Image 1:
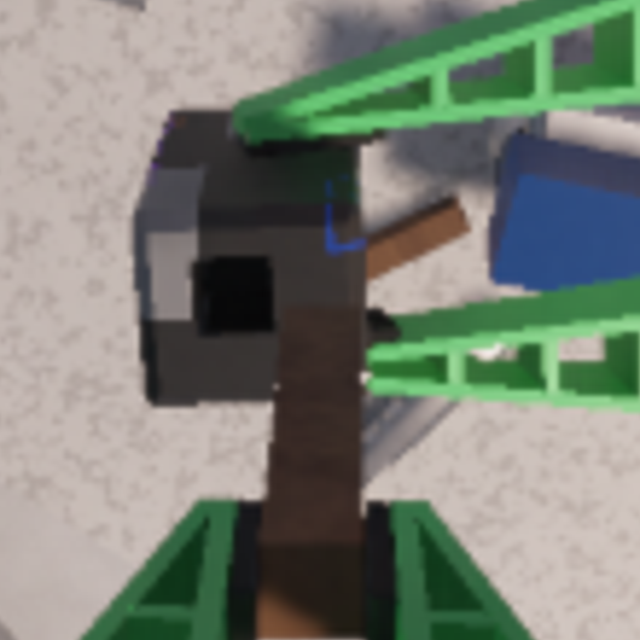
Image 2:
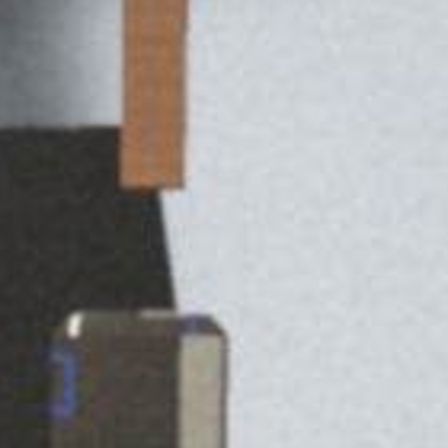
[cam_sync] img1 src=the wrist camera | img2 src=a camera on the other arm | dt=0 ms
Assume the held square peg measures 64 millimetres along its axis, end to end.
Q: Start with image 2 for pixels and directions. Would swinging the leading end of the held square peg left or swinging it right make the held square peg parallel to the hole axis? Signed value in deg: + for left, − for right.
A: 0
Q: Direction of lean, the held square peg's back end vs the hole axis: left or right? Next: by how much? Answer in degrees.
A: 0 degrees
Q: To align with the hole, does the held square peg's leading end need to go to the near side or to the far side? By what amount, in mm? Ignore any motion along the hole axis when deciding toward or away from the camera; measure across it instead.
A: 10.7 mm to the far side
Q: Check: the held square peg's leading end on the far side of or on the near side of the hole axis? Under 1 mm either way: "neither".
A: Near side
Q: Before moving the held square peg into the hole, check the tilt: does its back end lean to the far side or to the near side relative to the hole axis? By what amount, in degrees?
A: 1 degree to the far side
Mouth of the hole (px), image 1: (232, 295)
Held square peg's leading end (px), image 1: (322, 343)
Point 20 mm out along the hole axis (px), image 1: (223, 350)
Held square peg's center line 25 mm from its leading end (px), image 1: (318, 423)
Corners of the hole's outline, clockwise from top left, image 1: (189, 258), (270, 255), (274, 332), (194, 335)
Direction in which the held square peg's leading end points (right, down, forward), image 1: [0.01, -0.37, 0.93]
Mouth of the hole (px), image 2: (157, 314)
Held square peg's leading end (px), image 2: (154, 188)
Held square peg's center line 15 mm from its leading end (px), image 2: (155, 75)
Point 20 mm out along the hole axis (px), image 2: (158, 178)
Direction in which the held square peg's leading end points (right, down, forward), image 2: [-0.01, 0.98, 0.17]
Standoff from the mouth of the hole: 17.9 mm
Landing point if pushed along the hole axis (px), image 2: (153, 317)
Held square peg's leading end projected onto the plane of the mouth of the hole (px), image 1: (323, 295)
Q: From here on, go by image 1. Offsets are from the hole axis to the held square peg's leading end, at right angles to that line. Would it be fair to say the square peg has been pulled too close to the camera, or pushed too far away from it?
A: pulled
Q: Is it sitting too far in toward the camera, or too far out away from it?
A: Too far in toward the camera
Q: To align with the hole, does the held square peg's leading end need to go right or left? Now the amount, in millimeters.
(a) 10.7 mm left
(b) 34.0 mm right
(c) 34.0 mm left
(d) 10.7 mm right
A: a
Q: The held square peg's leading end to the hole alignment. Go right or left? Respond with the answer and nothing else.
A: Left
